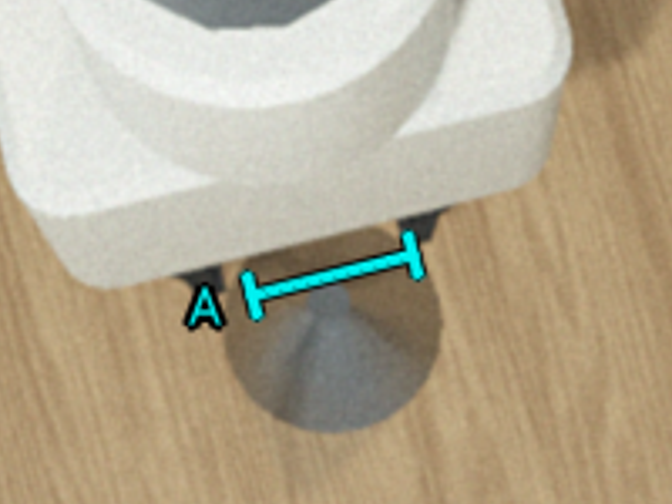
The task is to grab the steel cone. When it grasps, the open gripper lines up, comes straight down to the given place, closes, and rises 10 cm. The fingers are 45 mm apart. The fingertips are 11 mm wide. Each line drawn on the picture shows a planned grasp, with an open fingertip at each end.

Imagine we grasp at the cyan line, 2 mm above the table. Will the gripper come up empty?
Yes.
